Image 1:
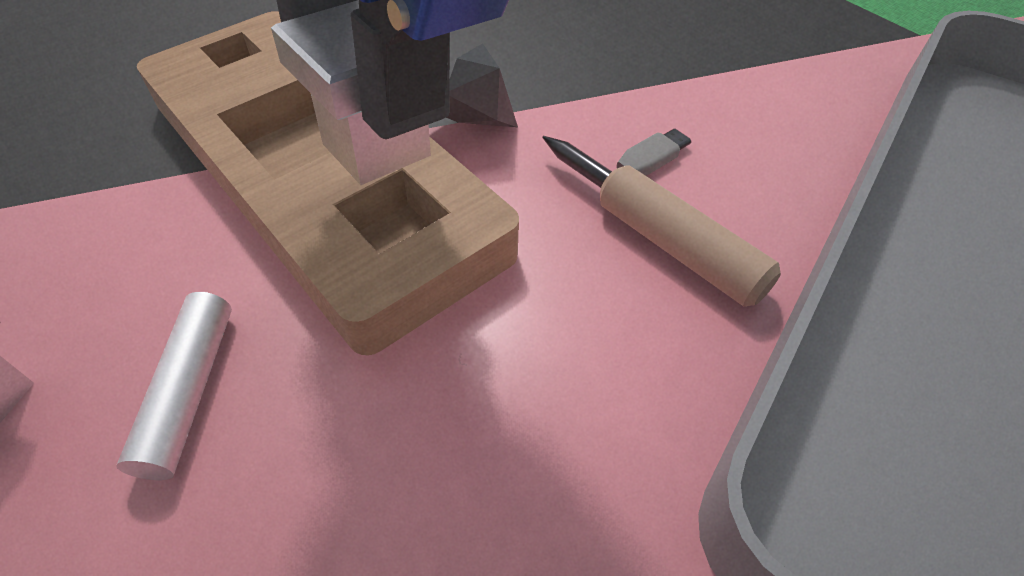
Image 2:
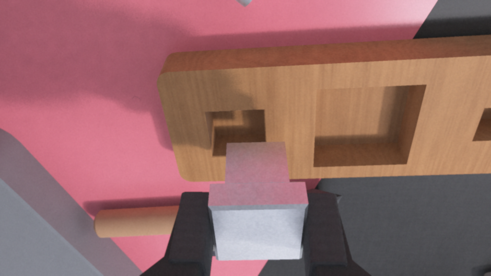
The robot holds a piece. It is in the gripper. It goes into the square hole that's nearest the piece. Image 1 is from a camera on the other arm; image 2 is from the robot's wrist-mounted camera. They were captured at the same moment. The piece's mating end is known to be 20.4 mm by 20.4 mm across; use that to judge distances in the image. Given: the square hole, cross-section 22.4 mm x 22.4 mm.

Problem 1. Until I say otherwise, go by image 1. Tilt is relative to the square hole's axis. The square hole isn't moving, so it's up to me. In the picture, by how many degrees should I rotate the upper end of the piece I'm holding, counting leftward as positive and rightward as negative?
2°
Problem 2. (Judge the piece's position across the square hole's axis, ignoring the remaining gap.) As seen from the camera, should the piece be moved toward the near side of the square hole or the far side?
near
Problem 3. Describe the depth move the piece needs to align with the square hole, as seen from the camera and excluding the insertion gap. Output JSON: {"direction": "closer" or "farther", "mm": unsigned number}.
{"direction": "closer", "mm": 8.1}
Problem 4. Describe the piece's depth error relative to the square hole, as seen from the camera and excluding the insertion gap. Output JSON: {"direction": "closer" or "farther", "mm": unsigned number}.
{"direction": "farther", "mm": 8.1}
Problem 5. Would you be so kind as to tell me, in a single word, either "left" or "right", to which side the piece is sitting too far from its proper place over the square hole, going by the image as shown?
left
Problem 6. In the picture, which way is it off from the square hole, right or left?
left
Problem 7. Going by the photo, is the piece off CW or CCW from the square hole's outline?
It's off 3° CW.
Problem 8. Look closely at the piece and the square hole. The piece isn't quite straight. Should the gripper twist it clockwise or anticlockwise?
anticlockwise
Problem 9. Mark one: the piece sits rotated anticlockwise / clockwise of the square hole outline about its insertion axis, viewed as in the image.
clockwise
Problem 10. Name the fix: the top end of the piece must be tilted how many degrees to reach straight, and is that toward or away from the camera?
3 degrees toward the camera
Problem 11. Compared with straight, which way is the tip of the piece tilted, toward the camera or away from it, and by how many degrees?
Toward the camera, 3°
